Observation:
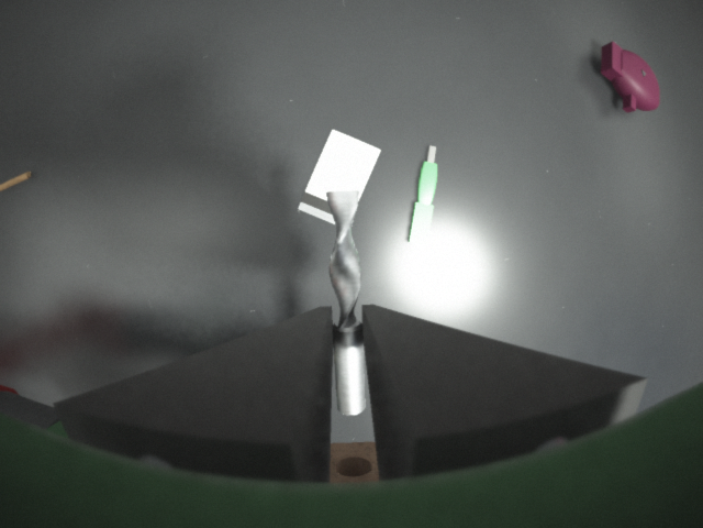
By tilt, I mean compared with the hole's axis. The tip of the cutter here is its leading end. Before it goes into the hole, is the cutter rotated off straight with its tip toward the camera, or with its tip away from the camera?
It's rotated with its tip away from the camera.

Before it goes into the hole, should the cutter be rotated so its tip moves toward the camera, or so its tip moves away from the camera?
It should be rotated so its tip moves toward the camera.

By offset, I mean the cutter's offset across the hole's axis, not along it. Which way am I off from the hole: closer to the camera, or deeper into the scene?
Deeper into the scene.
